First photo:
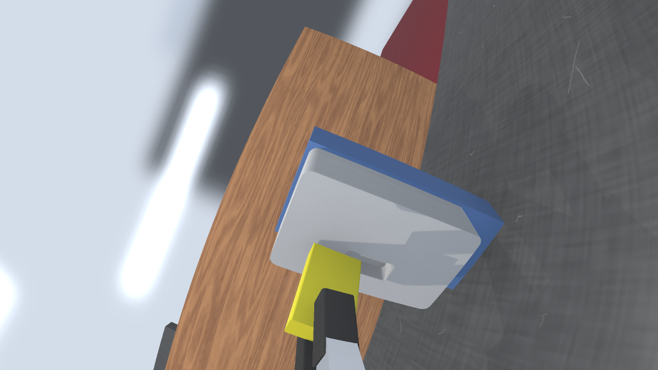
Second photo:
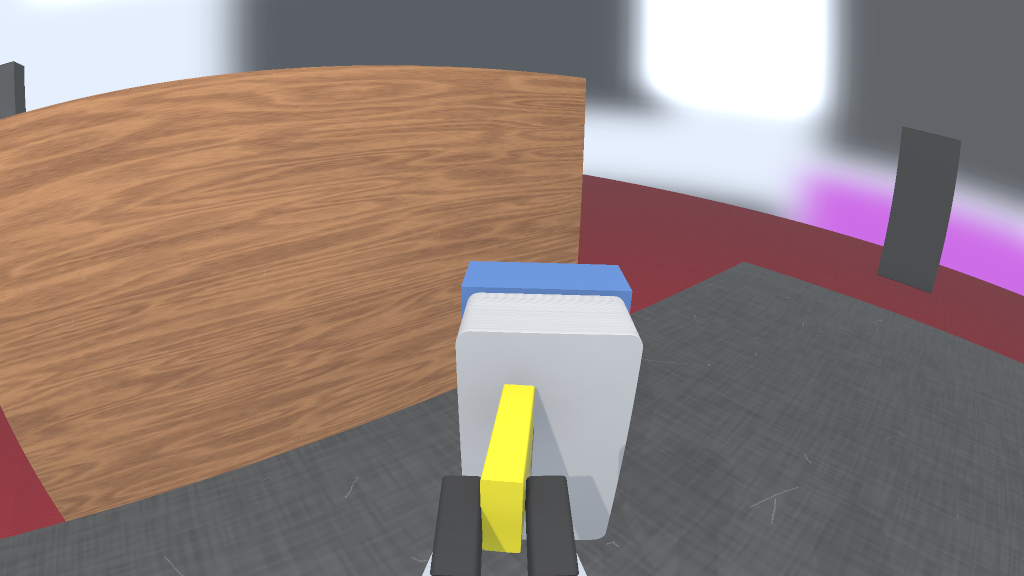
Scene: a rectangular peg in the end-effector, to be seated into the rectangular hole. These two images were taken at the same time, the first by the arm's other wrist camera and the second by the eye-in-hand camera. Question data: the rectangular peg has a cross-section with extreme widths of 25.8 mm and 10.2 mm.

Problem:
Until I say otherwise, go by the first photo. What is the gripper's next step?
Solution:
Tilt the rectangular peg's rear end 6 degrees right, pivoting on its tip. Shift the rectangular peg 16.7 mm right and 8.5 mm farther from the camera. Then guide it straight in.
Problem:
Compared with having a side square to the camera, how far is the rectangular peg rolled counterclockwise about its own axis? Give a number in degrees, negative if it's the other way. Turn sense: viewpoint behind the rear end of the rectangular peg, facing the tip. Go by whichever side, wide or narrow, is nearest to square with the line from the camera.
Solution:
-14
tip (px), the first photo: (334, 258)
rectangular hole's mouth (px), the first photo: (367, 266)
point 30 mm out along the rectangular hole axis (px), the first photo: (370, 309)
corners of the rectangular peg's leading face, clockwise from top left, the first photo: (314, 242), (362, 261), (353, 273), (307, 256)
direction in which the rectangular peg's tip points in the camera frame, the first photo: [0.16, -0.47, 0.87]
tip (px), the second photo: (518, 418)
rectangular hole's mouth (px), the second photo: (515, 453)
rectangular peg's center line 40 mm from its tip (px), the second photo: (504, 500)
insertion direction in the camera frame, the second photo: [0.05, -0.37, 0.93]
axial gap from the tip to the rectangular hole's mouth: 3.4 mm
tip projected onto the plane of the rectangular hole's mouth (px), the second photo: (518, 412)
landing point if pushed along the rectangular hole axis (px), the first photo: (334, 254)
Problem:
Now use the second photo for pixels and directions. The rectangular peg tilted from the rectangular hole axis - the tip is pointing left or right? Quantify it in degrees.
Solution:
right, 4 degrees
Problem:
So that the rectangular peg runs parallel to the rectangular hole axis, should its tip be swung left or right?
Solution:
left
